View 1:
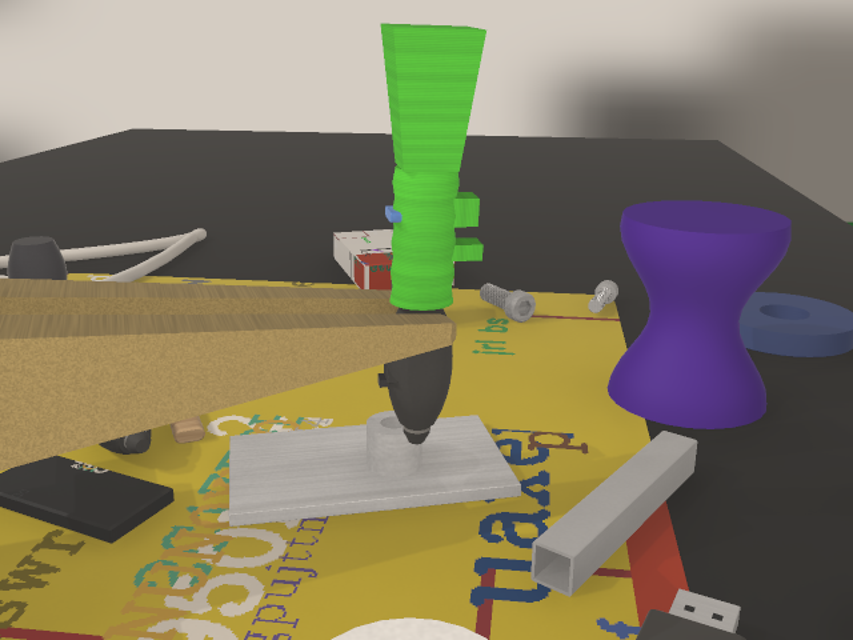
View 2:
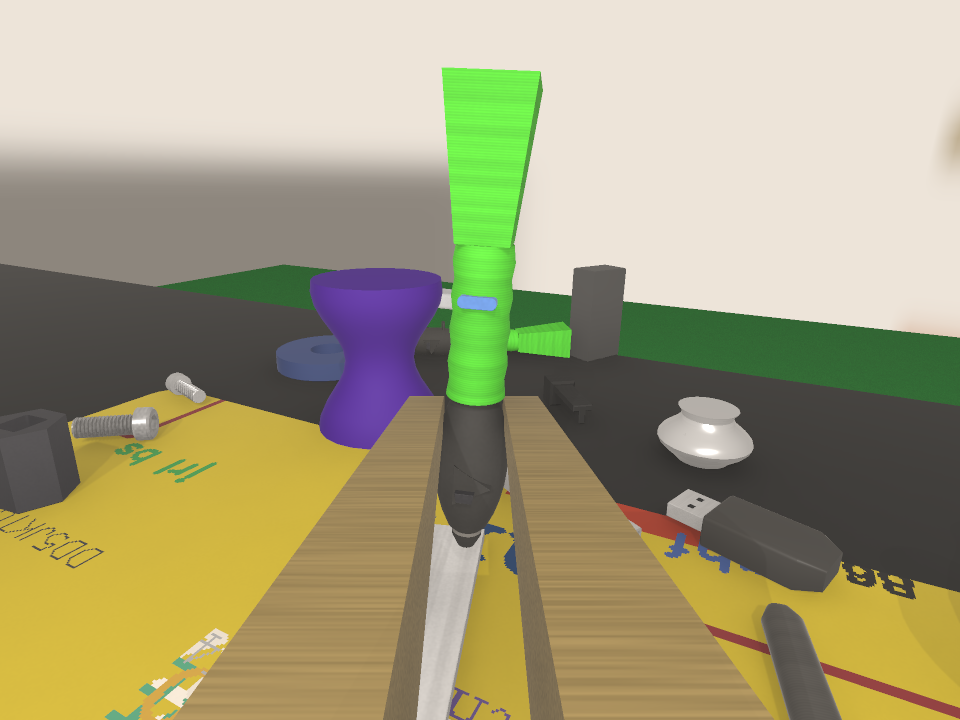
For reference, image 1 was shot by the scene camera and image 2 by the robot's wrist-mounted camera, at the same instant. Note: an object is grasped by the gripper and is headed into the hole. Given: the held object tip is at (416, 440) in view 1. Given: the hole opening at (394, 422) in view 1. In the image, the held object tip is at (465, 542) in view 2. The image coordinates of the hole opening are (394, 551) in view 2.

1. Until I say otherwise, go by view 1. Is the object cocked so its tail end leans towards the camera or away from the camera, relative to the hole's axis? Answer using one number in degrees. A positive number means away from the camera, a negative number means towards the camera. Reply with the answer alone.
-2
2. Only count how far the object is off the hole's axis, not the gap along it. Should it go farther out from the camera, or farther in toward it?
Farther out from the camera, 15.4 mm.
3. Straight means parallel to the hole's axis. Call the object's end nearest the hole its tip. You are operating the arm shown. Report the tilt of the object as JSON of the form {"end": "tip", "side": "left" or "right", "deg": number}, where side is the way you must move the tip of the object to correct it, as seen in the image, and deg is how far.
{"end": "tip", "side": "right", "deg": 2}
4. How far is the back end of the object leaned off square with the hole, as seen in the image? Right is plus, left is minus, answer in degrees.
2°
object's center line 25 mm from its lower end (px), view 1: (419, 346)
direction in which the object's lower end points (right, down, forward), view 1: [-0.04, 0.93, 0.36]
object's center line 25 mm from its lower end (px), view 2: (472, 442)
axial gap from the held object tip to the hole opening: 2.4 mm
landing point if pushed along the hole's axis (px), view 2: (465, 551)
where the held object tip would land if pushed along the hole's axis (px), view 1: (416, 449)
